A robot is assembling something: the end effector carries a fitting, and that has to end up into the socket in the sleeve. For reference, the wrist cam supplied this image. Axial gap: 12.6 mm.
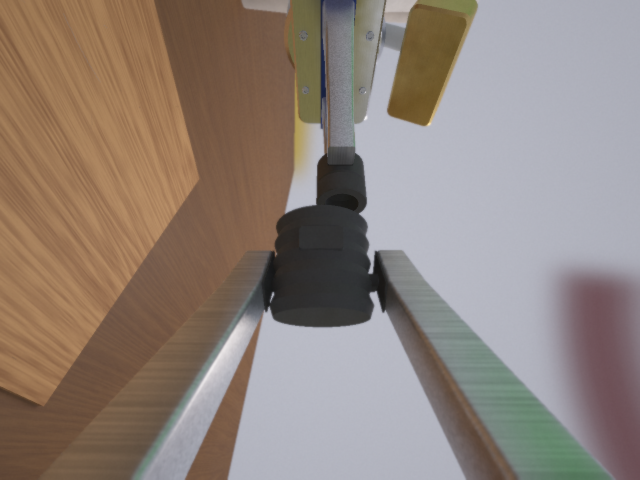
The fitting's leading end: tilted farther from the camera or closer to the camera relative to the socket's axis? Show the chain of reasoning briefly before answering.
If it were straight, the fitting would be seen about 54° from end-on
It's seen about 58° from end-on
Its back end leans 58 - 54 = 4° farther from the camera, so its leading end points closer to the camera
So: closer
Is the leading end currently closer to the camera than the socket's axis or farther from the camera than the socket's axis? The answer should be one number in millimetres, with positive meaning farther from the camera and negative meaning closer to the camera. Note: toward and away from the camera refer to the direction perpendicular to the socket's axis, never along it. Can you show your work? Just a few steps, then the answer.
Leading end at (321, 212), socket at (341, 204)
Gap along the axis ≈ 12.6 mm
Pushed straight in, it lands at (322, 188)
Its miss has a component of 16.9 px closer to the camera
Scale that way ≈ 1.48 px/mm
Offset = 16.9 / 1.48 = 11.4 mm
So: -11.4
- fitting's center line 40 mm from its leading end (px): (321, 316)
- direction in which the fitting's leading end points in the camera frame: [0.00, -0.89, 0.45]
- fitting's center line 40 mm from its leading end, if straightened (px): (320, 314)
